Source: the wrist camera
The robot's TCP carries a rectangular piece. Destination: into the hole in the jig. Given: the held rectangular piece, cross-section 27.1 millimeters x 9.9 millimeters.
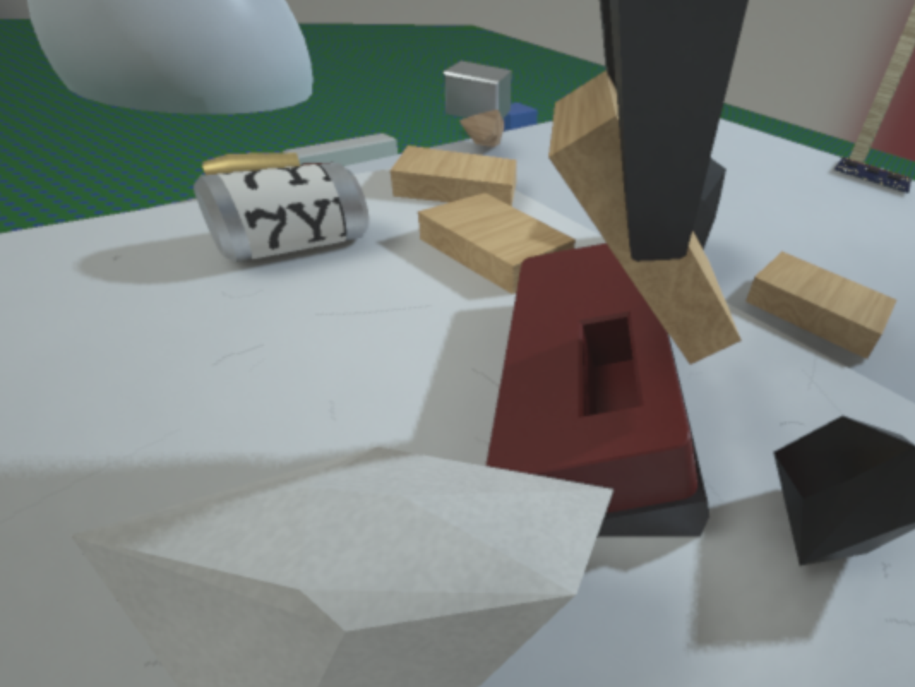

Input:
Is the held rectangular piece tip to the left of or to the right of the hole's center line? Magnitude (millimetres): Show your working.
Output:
Tip at (700, 307), hole at (607, 358)
Gap along the axis ≈ 6.8 mm
Pushed straight in, it lands at (702, 334)
Its miss has a component of 98.3 px right
Scale that way ≈ 4.97 px/mm
Offset = 98.3 / 4.97 = 19.8 mm
=> Right, 19.8 mm

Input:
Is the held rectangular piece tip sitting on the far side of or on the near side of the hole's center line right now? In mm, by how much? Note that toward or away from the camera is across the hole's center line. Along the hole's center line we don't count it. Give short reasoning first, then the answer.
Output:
Tip at (700, 307), hole at (607, 358)
Gap along the axis ≈ 6.8 mm
Pushed straight in, it lands at (702, 334)
Its miss has a component of 7.1 px to the far side
Scale that way ≈ 3.21 px/mm
Offset = 7.1 / 3.21 = 2.2 mm
=> Far side, 2.2 mm

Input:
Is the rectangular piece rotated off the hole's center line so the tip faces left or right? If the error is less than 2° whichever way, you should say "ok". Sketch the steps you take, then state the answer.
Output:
Tip at (700, 307)
30 mm back along its center line: (622, 178)
If it were straight, that would be at (686, 155)
The difference has a component of 66.0 px left
At about 6.32 px/mm, that's 66.0 / 6.32 = 10.4 mm
Its back end leans asin(10.4 / 30) = 20° that way, so its tip points right
=> Right

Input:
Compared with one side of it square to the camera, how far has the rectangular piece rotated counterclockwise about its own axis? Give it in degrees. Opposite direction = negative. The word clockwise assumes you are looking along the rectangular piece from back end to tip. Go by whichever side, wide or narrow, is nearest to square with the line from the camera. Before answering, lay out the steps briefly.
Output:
Across its tip, its midline runs from (677, 319) to (723, 296)
Square to the camera, that would run from (678, 321) to (722, 294)
So it's rolled about 7° clockwise
=> -7

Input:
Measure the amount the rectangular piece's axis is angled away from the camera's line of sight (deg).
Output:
53°

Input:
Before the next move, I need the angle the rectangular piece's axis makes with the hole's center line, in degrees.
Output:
20°
